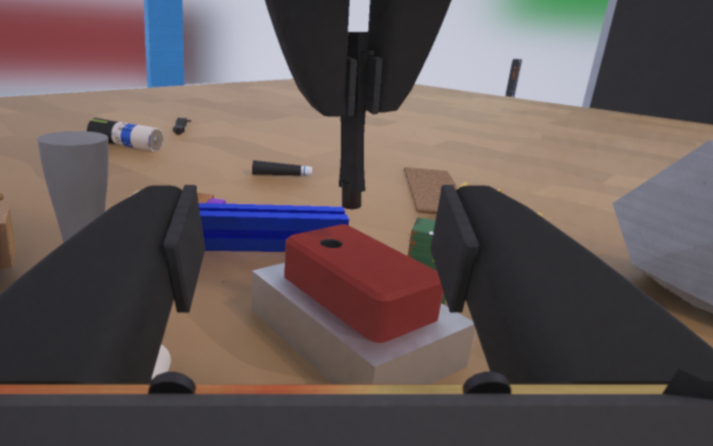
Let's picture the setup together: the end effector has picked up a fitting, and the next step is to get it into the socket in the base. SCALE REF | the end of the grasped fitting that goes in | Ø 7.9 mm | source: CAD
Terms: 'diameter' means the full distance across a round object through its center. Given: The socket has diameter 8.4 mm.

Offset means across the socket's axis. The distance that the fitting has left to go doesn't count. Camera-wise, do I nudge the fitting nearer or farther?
nearer
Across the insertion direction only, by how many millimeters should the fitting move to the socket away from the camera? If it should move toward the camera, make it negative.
-7 mm
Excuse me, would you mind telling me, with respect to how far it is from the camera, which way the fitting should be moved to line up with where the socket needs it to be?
Nearer the camera
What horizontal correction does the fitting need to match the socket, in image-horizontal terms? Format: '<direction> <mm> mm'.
left 7 mm
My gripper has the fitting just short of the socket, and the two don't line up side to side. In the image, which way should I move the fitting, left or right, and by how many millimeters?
Left, 7 mm
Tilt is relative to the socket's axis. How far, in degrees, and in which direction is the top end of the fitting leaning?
5° to the left
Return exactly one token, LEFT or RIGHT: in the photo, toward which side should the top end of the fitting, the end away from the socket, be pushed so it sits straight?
RIGHT
